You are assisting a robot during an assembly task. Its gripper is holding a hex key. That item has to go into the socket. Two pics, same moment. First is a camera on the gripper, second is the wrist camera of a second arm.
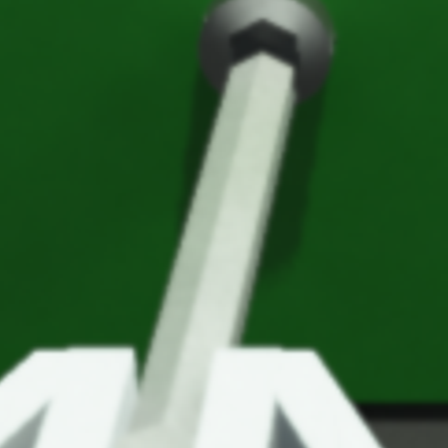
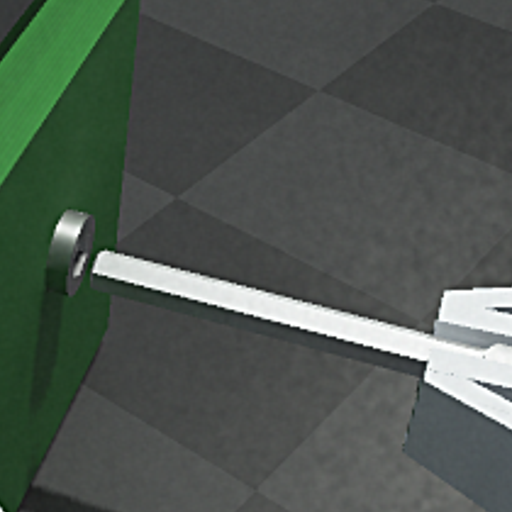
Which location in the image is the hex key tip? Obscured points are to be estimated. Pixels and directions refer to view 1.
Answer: (263, 81)
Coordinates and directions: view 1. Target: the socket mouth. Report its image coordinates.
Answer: (264, 52)
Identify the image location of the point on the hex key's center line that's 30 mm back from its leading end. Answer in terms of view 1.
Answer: (201, 324)
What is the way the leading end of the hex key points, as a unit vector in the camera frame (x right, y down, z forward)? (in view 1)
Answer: [0.03, -0.47, 0.88]
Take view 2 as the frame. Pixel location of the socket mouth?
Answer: (81, 255)
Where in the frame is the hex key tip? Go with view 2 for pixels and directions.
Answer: (96, 269)
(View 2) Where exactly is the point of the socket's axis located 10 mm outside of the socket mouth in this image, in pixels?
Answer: (165, 278)
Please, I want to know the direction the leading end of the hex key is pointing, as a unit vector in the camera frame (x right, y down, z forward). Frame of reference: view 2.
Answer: [-0.92, -0.25, 0.31]
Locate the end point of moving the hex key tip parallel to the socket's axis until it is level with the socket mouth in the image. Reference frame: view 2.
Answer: (80, 264)
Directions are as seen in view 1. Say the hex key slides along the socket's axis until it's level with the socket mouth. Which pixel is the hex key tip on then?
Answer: (266, 68)
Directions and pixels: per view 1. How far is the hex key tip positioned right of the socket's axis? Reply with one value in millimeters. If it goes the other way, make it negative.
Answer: 0
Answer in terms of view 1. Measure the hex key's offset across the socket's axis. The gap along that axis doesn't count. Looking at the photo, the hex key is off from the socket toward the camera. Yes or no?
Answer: No
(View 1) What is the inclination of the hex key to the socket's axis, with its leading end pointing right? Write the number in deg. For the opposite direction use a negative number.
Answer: 2
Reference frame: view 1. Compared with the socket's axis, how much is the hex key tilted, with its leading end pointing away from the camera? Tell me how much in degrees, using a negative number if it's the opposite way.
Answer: 1
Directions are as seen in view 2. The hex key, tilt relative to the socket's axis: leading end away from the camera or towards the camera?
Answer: Away
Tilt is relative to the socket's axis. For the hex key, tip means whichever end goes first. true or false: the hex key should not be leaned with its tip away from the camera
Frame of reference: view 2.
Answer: true
